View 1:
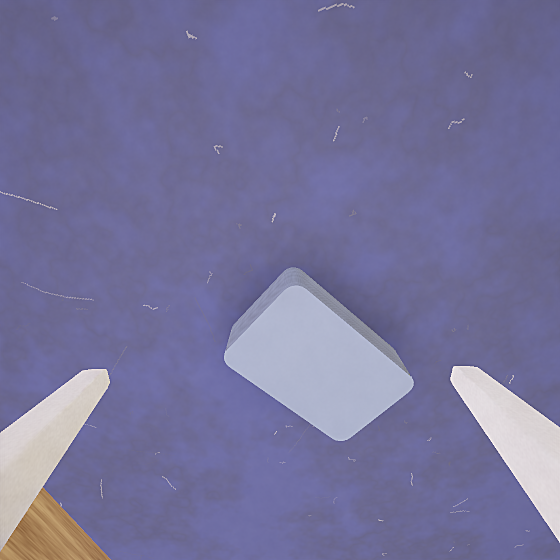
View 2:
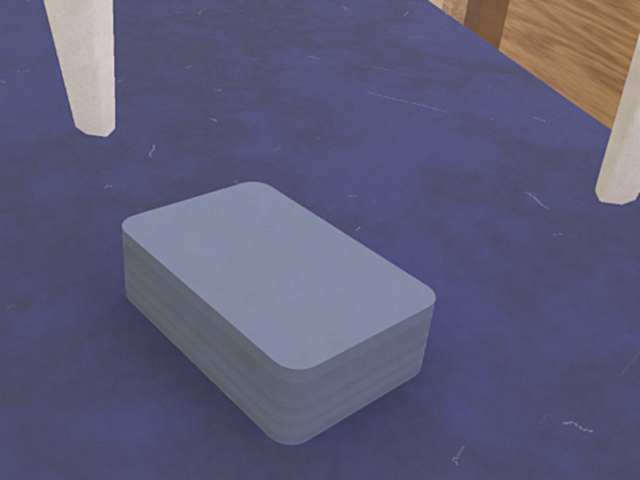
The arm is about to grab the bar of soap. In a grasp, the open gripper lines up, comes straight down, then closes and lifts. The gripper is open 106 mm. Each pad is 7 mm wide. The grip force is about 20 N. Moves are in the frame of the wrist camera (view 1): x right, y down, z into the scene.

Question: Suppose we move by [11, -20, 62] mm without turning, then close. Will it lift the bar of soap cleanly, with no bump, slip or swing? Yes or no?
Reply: No

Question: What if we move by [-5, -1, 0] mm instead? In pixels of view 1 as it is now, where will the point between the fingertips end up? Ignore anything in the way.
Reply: [265, 372]

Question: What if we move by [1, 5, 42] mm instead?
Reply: [282, 357]

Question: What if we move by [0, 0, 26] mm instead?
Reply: [280, 355]

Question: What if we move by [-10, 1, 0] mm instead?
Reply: [248, 379]
